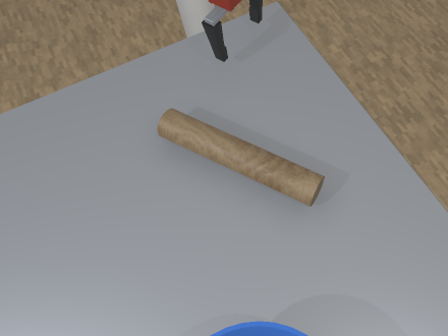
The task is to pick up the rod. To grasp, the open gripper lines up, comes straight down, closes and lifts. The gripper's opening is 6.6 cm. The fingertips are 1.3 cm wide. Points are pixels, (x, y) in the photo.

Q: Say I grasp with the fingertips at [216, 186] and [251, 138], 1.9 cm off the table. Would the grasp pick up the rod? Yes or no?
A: Yes
